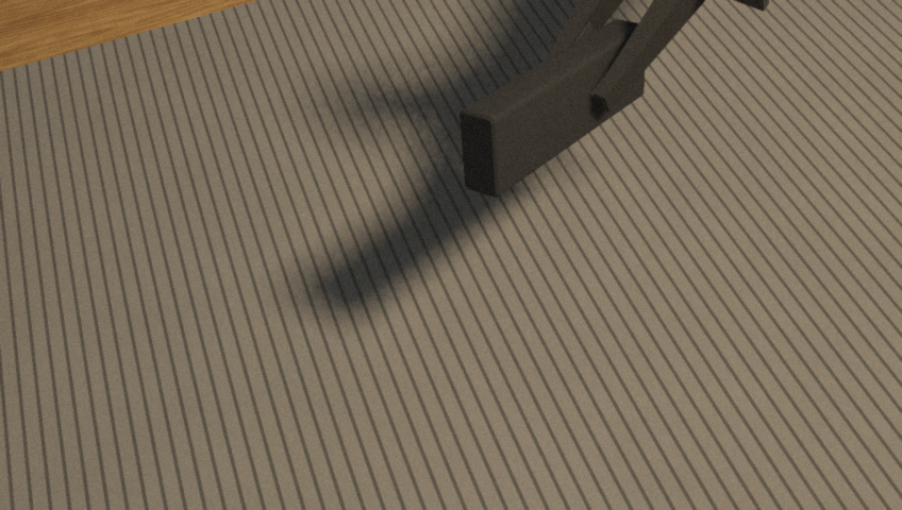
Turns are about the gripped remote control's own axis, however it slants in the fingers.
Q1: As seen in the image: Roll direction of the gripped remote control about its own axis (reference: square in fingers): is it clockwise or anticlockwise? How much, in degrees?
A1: anticlockwise, 11°
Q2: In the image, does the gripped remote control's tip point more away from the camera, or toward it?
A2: toward
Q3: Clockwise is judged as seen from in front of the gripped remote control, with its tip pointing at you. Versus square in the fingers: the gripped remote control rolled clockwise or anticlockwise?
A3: anticlockwise
